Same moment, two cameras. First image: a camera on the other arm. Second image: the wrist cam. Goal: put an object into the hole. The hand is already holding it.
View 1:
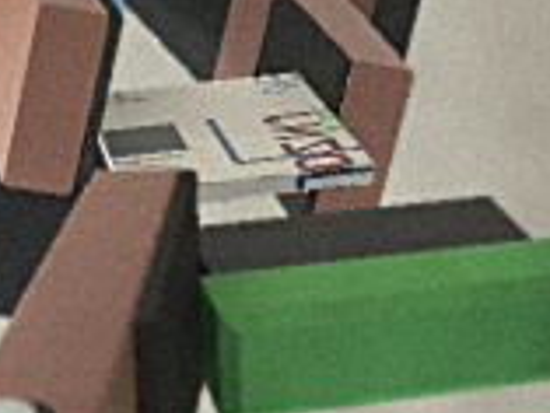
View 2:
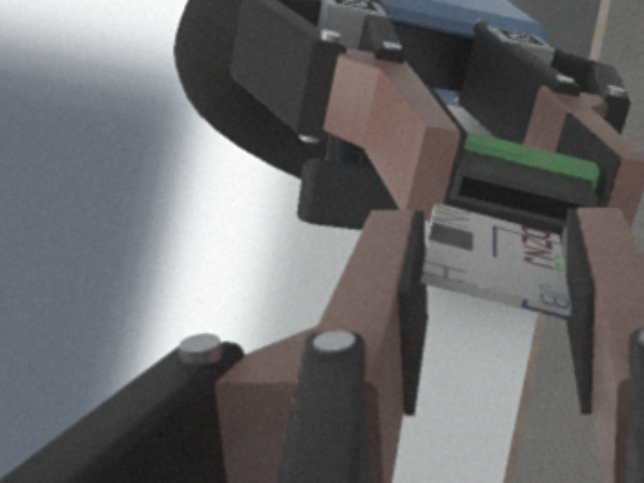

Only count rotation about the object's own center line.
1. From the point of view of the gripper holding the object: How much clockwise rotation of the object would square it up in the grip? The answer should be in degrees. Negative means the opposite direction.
-16.4
